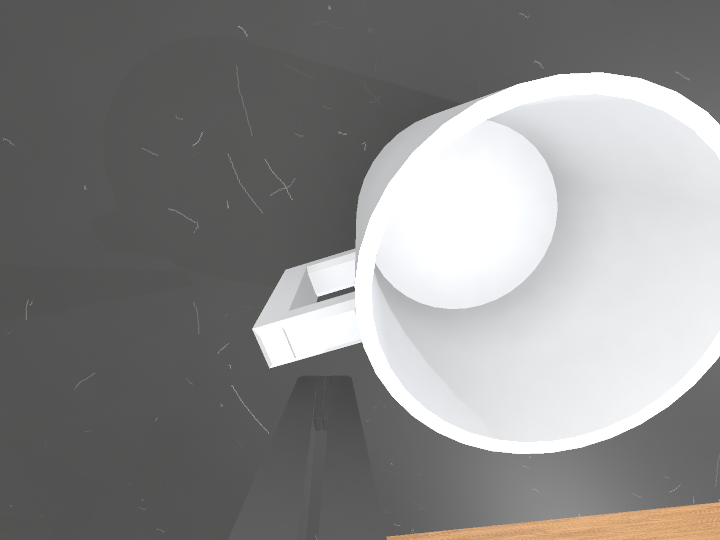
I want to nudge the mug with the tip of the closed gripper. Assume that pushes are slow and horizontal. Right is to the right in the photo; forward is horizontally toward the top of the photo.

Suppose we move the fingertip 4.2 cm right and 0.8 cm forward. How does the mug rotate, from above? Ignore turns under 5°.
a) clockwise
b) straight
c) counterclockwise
c

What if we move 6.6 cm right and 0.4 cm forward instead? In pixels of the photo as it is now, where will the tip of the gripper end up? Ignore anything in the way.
(553, 369)

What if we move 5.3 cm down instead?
(335, 308)

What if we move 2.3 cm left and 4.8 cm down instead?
(278, 312)

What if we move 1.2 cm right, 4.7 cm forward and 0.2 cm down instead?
(367, 221)

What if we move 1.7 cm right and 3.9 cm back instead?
(381, 483)

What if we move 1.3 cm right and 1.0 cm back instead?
(368, 409)

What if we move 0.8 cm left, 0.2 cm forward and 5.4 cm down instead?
(316, 303)

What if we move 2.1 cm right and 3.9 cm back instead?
(395, 484)
